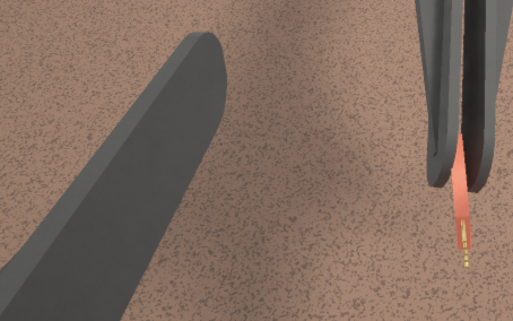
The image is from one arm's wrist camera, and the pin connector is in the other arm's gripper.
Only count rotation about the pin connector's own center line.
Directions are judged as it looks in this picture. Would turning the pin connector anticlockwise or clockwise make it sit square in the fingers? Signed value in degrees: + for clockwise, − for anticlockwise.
19

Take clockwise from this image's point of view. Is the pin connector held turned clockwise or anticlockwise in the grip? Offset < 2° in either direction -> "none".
anticlockwise

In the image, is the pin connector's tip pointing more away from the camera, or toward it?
toward

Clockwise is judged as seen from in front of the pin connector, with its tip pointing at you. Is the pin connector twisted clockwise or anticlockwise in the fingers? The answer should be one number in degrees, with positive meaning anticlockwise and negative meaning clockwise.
19

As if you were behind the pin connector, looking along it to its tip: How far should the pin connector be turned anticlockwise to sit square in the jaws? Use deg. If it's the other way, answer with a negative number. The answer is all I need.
19
